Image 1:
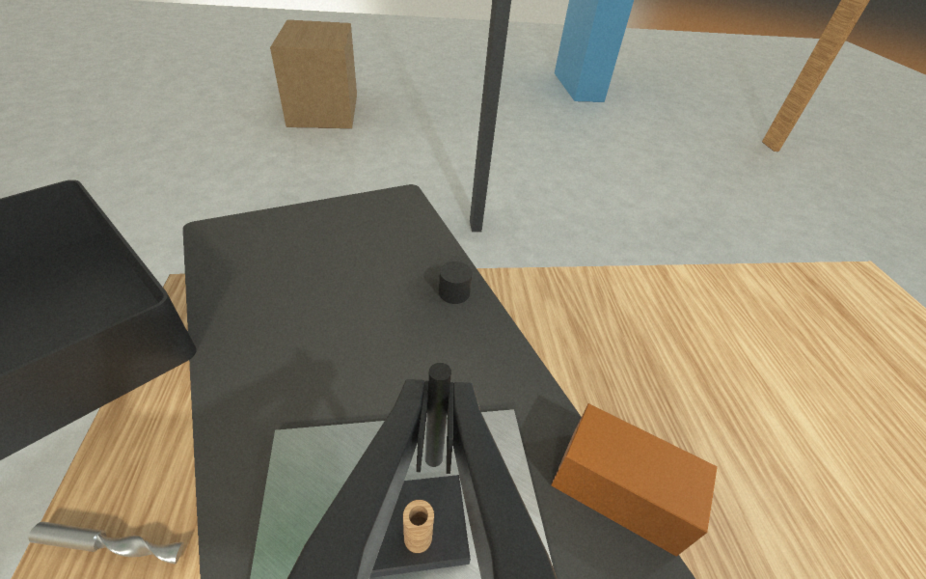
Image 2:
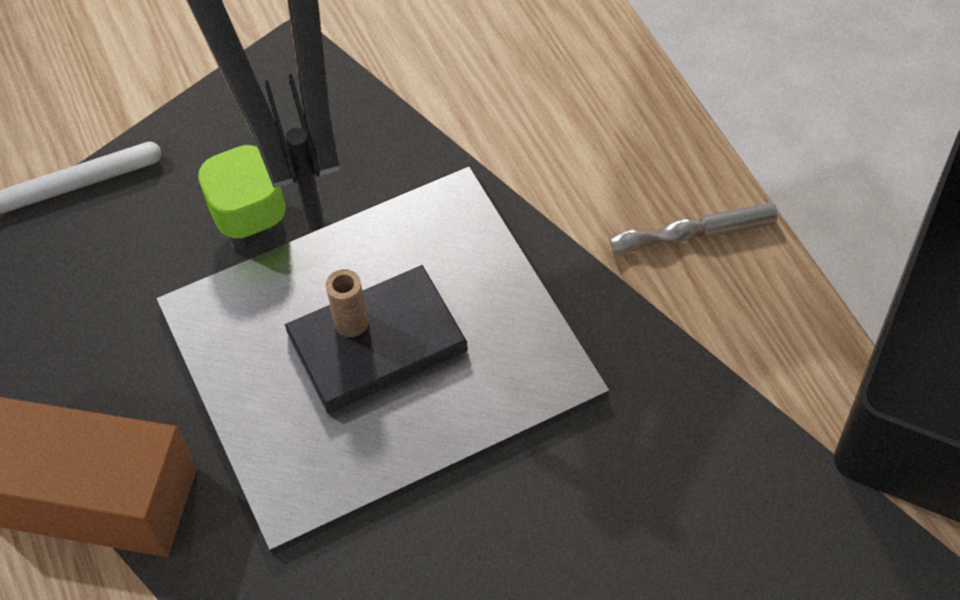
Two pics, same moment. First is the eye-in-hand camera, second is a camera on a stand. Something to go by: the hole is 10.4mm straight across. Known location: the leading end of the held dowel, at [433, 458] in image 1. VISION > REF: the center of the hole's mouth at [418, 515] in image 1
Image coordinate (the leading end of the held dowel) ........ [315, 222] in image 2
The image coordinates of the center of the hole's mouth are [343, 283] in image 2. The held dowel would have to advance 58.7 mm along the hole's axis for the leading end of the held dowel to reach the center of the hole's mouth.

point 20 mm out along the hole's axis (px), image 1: [418, 500]
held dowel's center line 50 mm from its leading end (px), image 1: [438, 392]
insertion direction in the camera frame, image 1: [-0.07, 0.72, 0.69]
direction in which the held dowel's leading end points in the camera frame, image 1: [-0.08, 0.75, 0.65]
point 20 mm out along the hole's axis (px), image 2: [338, 260]
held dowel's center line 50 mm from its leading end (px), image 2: [300, 155]
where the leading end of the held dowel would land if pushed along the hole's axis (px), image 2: [332, 294]
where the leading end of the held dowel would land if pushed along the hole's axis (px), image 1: [430, 507]

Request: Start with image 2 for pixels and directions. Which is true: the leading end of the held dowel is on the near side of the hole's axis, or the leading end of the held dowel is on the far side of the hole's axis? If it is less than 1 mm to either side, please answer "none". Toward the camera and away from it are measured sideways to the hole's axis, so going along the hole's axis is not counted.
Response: near side

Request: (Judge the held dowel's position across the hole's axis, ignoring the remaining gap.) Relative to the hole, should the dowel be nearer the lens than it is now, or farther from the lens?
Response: Farther

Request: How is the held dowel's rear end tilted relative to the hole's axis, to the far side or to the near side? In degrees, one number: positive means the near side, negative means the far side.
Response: 3

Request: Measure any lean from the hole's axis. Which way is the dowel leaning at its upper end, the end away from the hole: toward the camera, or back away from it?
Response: Toward the camera

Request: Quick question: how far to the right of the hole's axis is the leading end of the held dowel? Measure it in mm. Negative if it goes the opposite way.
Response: -5.9

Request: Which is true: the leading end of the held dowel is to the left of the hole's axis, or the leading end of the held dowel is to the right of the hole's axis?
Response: left

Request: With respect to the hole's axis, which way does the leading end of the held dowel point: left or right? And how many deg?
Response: 0 degrees
